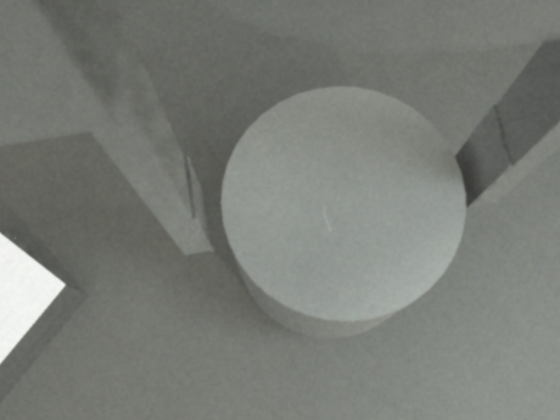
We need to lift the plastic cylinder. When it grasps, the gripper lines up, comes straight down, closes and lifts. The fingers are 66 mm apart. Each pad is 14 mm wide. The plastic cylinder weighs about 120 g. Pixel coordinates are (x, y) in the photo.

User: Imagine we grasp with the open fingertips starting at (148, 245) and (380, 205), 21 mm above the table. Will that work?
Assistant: No
